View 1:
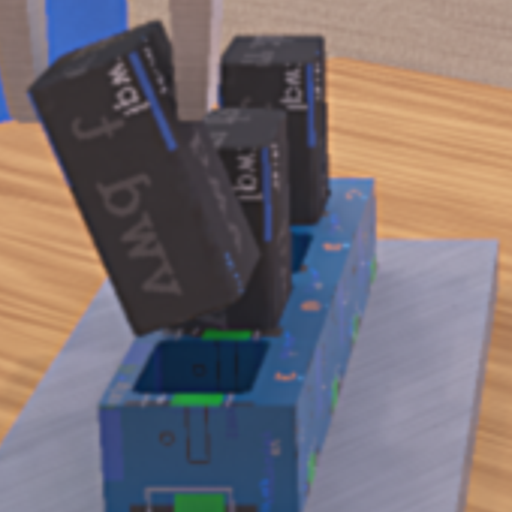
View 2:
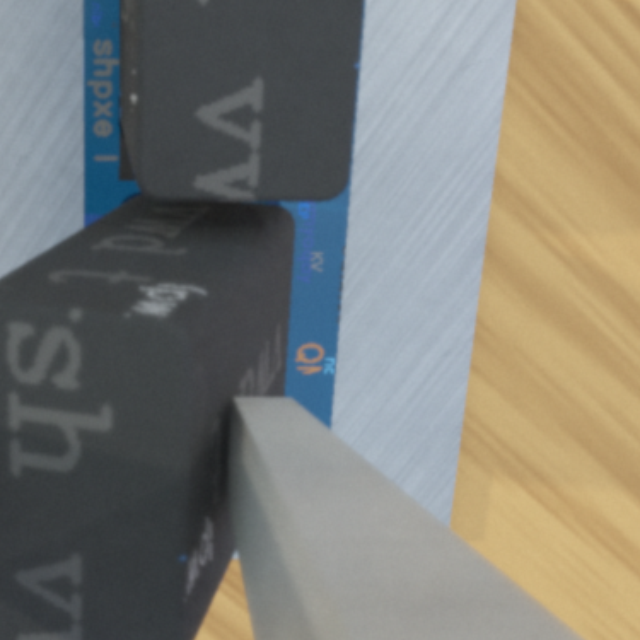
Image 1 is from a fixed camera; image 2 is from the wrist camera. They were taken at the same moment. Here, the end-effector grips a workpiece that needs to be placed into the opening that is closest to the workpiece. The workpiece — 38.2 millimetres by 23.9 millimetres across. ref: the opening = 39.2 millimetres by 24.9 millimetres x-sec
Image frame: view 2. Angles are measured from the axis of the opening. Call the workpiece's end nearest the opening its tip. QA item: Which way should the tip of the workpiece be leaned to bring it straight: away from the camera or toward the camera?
The tip should be leaned 7° toward the camera.
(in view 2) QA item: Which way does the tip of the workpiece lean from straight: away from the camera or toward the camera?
The tip leans 7° away from the camera.
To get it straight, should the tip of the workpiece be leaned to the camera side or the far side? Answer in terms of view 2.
Lean it 7° to the camera side.
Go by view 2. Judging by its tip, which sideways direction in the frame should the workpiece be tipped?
Left
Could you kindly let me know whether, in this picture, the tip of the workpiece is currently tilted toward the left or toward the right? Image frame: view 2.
The tip is tilted toward the right.
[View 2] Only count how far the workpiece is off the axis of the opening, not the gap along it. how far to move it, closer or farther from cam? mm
farther, 2 mm
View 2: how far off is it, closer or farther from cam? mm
closer, 2 mm
